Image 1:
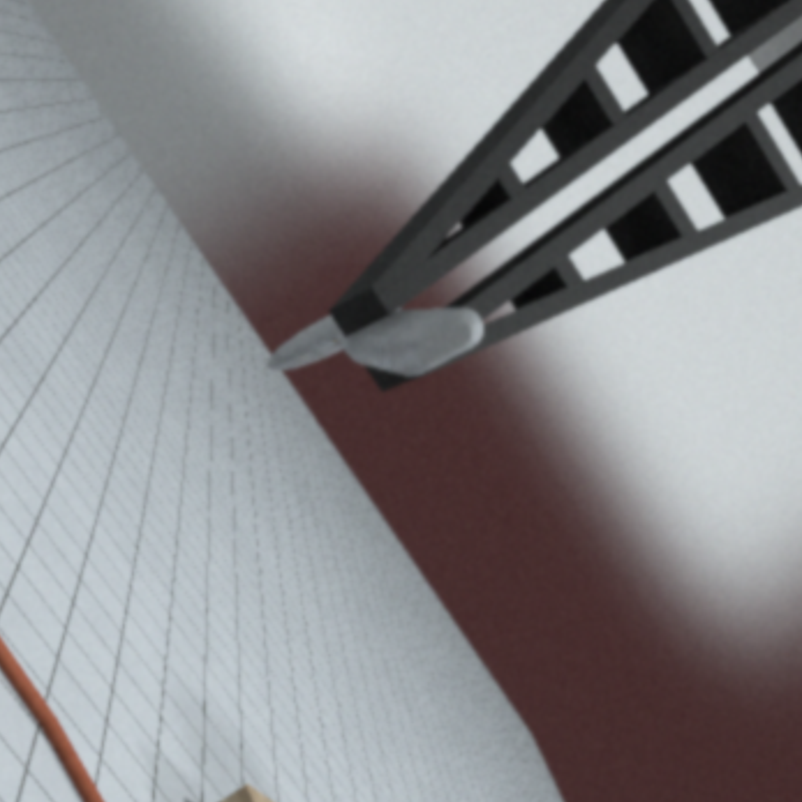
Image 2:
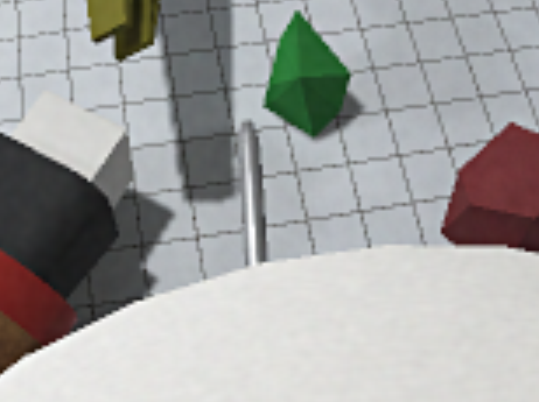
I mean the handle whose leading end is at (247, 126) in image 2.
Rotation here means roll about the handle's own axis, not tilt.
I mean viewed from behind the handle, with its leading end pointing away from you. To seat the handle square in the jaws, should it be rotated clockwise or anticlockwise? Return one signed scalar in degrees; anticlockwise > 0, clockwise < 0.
-7

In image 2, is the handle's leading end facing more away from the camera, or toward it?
away
